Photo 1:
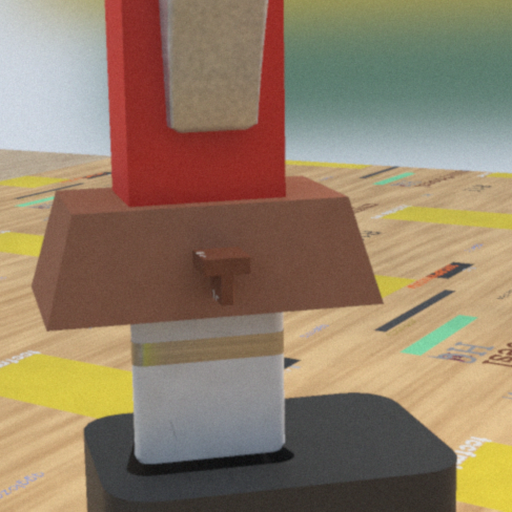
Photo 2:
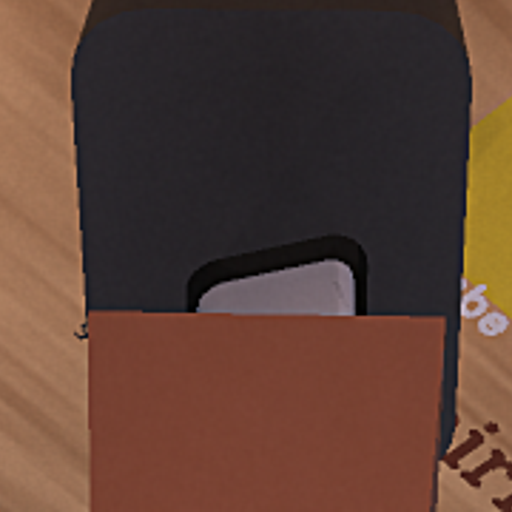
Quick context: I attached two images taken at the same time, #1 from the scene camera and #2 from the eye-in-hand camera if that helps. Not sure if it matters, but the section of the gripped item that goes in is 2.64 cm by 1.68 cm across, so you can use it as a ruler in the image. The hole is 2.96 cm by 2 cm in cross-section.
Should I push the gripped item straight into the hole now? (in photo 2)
Yes. It's lined up and straight, so guide it straight in.
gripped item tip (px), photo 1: (202, 441)
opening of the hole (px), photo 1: (202, 447)
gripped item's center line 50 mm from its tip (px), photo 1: (195, 163)
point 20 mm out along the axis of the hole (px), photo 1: (199, 340)
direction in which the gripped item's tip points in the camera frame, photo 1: [0.03, 0.98, 0.19]
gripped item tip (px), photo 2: (276, 352)
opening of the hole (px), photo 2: (276, 344)
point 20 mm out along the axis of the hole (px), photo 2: (271, 488)
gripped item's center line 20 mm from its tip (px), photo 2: (270, 499)
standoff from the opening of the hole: 1 mm
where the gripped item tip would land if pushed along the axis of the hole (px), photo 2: (276, 344)
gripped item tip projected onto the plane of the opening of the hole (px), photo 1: (202, 447)
